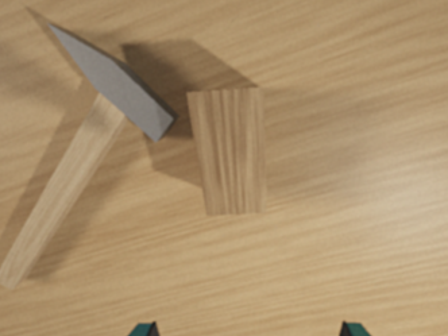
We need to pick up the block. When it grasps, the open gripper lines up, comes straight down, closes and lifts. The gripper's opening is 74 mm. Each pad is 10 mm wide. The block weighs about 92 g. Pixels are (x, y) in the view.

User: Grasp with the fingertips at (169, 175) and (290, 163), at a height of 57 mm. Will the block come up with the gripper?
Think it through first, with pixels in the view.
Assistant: Way in: clear.
Between the pads: nothing. They close 9 mm short of it.
Answer: No
